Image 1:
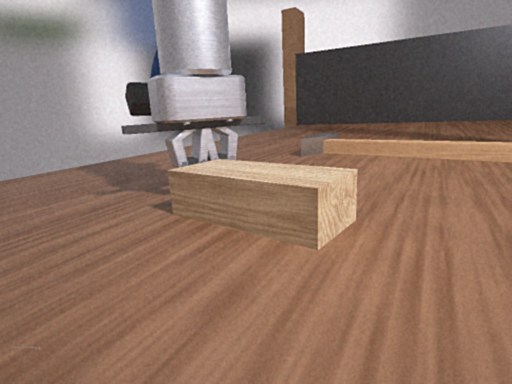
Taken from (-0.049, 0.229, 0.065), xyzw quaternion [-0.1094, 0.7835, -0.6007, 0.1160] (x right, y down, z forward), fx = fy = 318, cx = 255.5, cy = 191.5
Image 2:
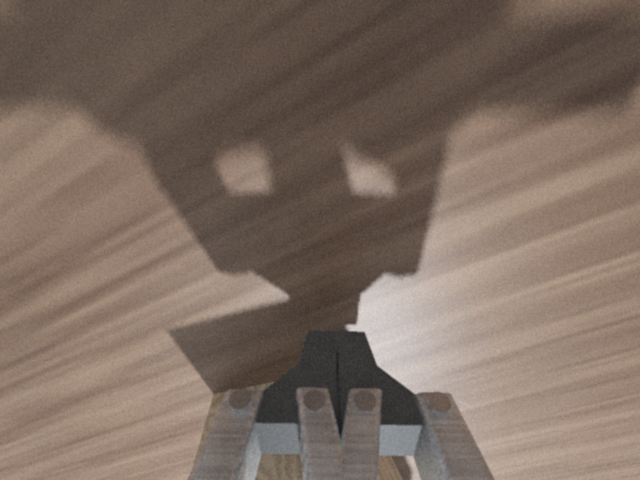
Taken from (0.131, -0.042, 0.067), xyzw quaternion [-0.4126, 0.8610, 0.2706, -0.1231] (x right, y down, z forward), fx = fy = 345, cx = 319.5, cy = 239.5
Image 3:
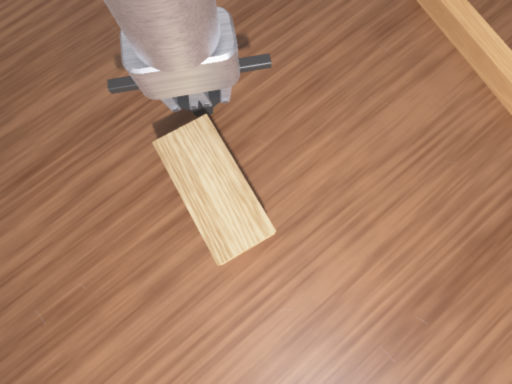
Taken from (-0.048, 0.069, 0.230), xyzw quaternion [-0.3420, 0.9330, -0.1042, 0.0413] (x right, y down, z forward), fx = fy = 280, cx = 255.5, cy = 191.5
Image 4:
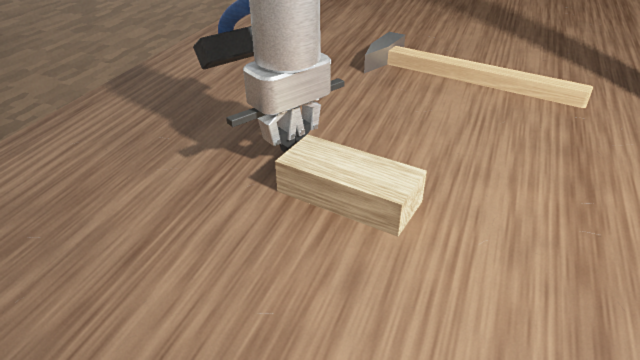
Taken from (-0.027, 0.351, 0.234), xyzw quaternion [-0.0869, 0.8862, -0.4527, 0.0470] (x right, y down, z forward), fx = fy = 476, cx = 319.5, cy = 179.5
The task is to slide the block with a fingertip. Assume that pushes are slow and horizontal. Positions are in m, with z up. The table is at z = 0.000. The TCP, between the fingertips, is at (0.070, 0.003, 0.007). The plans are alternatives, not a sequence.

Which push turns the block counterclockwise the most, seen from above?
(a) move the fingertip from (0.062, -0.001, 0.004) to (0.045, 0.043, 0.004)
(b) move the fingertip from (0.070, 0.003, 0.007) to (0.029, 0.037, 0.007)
(a)

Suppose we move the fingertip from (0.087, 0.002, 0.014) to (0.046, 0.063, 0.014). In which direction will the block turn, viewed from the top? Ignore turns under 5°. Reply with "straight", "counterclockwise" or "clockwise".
counterclockwise

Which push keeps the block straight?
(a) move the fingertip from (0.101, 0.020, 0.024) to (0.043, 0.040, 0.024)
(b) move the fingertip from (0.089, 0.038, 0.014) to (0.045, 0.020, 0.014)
(a)

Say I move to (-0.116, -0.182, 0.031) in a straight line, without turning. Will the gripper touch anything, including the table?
No

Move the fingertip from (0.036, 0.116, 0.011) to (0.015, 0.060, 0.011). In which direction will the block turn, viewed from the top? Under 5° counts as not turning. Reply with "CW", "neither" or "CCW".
neither

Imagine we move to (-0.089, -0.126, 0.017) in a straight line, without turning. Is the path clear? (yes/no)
yes
